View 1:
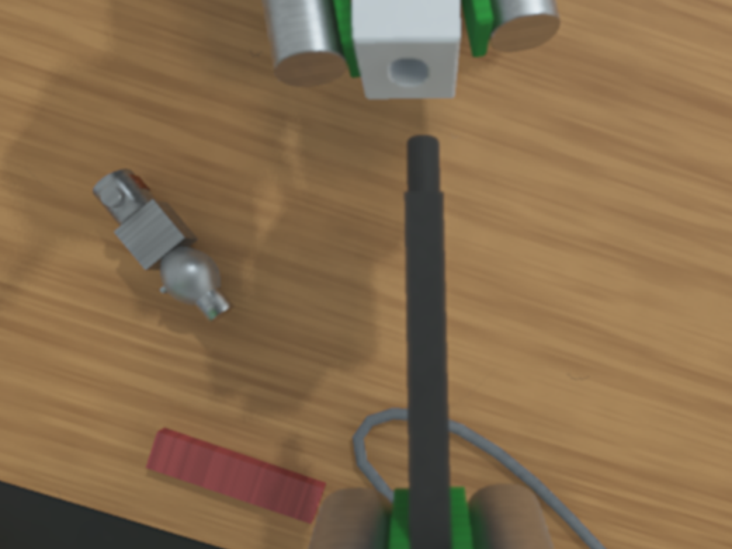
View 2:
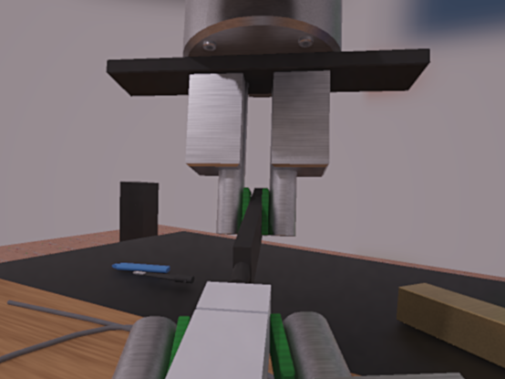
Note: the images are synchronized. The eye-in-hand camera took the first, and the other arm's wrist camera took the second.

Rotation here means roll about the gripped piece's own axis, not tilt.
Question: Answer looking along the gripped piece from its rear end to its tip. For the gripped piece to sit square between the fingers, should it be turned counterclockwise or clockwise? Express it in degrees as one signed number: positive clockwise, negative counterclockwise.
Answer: 0

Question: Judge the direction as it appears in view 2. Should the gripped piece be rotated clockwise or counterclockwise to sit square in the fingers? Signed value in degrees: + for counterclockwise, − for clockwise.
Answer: 0
